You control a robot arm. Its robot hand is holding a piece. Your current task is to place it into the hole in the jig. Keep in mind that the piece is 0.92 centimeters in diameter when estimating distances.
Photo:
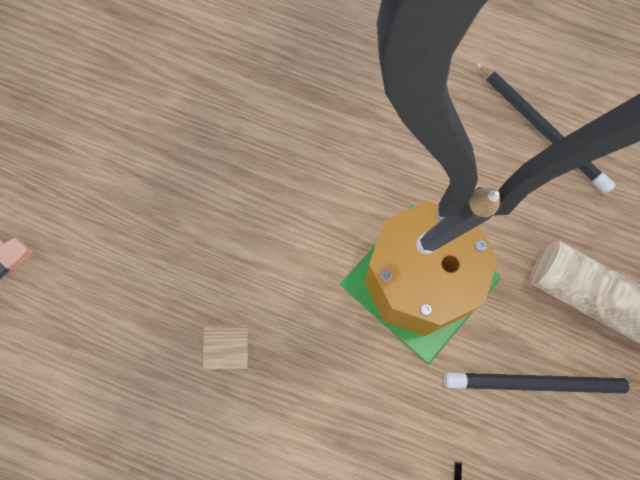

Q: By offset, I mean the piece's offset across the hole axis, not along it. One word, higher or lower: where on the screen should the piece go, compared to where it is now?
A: higher
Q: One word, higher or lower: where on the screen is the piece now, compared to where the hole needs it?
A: lower
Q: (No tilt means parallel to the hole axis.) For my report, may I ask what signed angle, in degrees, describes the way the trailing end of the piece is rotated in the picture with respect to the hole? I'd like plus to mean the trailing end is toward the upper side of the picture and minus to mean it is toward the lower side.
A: -10°
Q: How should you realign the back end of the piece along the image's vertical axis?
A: Tilt it up
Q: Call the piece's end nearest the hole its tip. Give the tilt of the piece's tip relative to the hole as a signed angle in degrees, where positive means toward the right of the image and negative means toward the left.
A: +2°
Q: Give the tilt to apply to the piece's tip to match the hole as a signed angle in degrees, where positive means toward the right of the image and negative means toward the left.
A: -2°
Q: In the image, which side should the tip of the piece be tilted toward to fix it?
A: Left
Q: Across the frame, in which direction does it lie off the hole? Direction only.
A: left
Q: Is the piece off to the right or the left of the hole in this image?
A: The left
